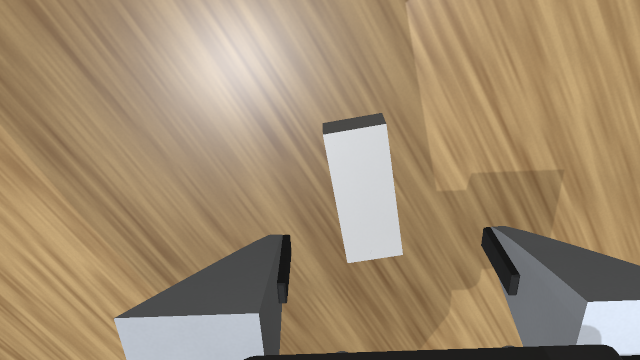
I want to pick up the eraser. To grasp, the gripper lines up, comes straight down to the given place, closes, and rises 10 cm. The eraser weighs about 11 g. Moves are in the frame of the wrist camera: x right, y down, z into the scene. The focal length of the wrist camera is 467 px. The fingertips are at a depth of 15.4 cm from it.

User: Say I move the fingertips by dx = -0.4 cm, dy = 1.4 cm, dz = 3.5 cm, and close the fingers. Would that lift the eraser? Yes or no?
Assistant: No

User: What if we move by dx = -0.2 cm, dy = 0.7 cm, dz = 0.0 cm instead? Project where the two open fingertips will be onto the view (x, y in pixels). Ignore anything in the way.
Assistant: [283, 263] and [474, 256]
